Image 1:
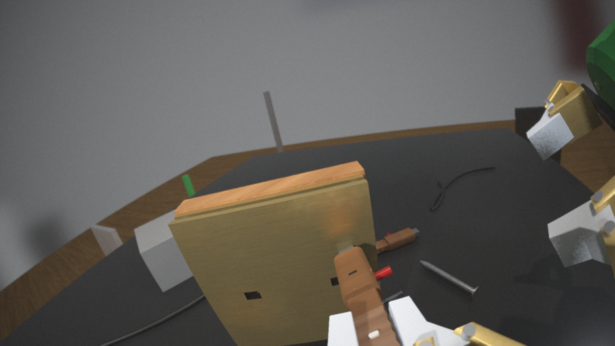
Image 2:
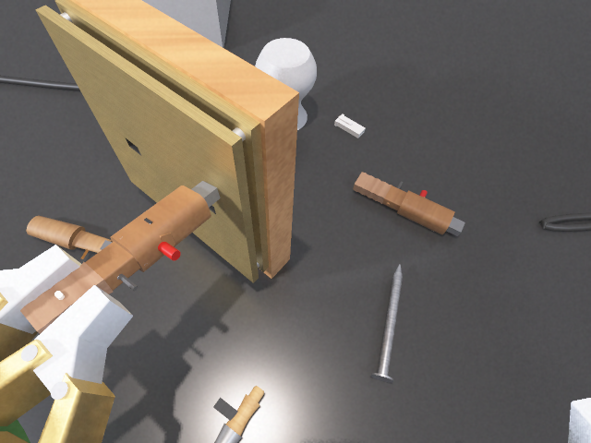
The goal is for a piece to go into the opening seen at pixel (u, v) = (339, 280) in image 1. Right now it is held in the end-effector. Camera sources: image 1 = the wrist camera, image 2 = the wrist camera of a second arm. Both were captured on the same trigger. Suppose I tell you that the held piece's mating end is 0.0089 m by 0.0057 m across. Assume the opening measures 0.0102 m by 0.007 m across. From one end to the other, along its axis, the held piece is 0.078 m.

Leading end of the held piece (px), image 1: (347, 251)
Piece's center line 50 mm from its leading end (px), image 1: (367, 310)
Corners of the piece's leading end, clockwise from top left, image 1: (338, 251), (352, 244), (356, 252), (342, 258)
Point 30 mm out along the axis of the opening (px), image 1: (347, 317)
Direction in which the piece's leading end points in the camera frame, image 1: [-0.03, -0.21, 0.98]
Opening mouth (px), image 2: (207, 205)
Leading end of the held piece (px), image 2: (211, 189)
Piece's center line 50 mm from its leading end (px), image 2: (109, 268)
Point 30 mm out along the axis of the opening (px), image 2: (158, 248)
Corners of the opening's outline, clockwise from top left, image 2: (198, 195), (214, 207), (216, 214), (201, 203)
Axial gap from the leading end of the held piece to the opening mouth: 1 mm
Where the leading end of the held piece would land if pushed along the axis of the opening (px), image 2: (212, 188)
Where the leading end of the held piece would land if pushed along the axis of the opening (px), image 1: (347, 251)
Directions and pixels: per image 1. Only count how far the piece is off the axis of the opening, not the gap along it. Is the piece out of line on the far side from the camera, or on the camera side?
On the camera side, 21 mm.
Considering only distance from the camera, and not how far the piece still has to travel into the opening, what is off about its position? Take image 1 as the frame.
It is too close to the camera
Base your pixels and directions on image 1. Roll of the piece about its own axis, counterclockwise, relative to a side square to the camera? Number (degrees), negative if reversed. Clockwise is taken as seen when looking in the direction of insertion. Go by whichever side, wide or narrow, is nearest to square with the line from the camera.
8
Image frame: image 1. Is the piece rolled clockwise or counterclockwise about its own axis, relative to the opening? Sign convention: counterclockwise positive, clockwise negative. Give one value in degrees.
15
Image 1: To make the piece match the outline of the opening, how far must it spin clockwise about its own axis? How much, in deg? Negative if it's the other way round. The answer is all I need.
15
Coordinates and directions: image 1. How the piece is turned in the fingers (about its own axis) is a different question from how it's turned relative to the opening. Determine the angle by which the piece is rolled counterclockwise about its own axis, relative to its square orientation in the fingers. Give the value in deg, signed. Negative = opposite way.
15
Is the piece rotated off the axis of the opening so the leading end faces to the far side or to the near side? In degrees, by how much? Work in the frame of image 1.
Far side, 6°
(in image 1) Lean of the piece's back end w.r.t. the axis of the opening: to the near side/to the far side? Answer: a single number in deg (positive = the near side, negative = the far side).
6
